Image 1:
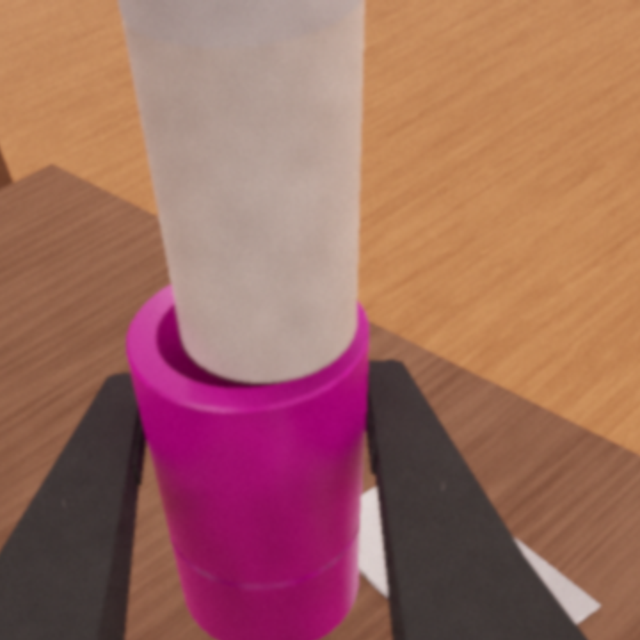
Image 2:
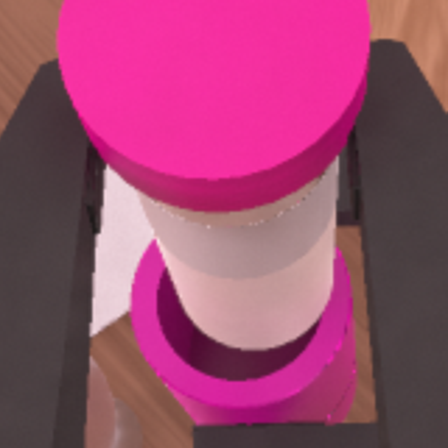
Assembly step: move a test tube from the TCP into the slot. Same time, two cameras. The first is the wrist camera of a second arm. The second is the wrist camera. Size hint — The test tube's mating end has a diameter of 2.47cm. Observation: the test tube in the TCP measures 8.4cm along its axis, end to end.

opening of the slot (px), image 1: [246, 328]
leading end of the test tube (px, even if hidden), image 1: [268, 328]
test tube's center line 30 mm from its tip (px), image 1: [251, 111]
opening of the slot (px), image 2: [239, 299]
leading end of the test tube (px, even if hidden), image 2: [255, 275]
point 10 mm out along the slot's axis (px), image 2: [233, 281]
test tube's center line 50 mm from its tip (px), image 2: [235, 161]
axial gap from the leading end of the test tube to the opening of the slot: 2 mm
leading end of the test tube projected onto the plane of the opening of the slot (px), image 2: [256, 278]
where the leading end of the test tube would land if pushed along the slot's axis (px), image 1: [269, 338]
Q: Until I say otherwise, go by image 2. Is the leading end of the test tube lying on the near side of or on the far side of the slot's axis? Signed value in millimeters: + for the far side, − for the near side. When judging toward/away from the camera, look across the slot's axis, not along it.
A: 2
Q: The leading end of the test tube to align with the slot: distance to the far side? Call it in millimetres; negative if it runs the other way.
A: -2
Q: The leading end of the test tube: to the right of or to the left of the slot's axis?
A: right
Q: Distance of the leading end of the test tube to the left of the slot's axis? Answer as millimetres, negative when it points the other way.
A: -4
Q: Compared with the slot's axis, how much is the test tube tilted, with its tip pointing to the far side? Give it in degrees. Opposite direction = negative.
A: 1
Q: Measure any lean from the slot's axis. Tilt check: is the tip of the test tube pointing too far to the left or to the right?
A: left
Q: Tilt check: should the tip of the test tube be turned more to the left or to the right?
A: right
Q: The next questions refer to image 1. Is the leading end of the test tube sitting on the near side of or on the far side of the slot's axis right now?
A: near side
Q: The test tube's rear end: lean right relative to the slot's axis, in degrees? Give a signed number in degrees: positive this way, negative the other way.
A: -1
